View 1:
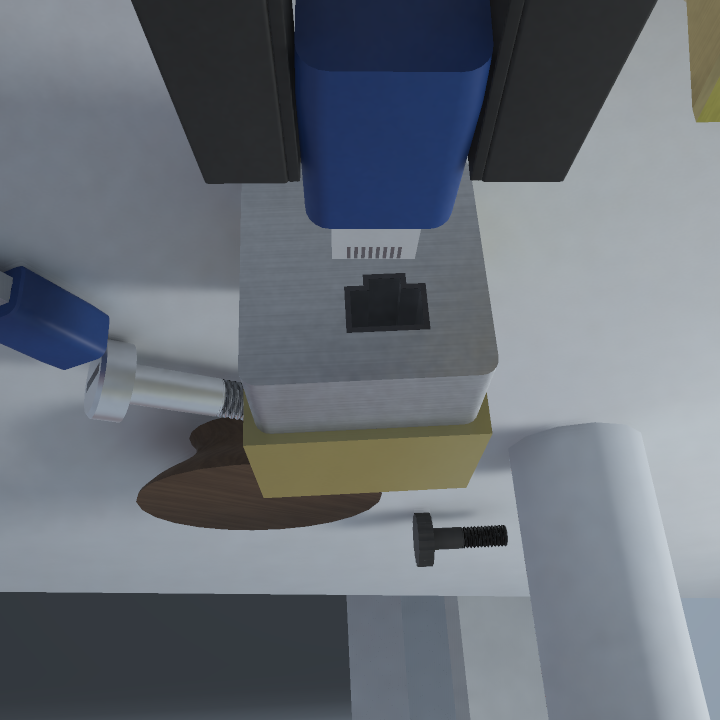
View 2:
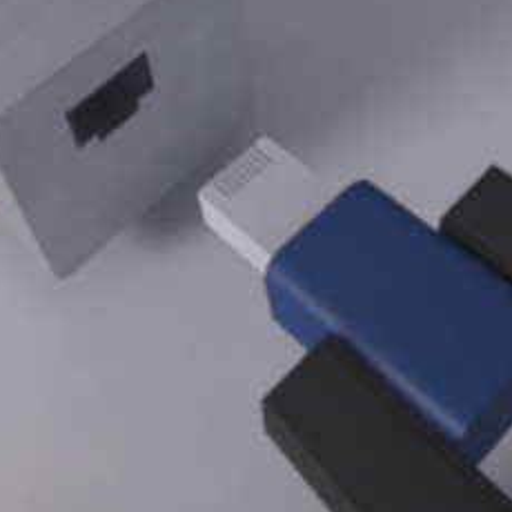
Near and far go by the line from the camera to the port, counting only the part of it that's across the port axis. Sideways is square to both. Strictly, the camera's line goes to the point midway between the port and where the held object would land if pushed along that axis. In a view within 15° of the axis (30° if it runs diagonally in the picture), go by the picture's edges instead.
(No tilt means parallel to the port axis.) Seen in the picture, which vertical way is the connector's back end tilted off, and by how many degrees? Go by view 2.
Up, 2°
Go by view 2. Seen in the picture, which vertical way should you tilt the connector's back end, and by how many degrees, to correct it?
Down, 2°
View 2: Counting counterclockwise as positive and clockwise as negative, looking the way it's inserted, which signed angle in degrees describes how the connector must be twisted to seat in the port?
2°
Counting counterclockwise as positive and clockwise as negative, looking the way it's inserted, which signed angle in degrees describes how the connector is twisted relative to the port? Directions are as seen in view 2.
-2°
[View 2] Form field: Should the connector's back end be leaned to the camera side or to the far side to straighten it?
The back end should be leaned 7° to the far side.
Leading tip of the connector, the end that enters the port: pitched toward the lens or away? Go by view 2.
Away
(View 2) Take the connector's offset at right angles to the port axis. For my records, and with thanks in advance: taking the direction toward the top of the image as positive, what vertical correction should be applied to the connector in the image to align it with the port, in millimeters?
-3.1 mm
